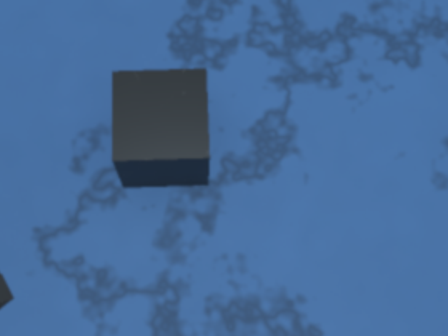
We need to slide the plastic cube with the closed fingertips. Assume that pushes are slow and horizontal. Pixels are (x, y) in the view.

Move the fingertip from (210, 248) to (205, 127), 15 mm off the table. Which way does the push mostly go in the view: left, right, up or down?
up

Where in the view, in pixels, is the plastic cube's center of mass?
(162, 131)

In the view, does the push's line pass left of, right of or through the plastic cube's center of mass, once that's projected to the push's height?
Right of it

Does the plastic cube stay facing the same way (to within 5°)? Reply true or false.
false
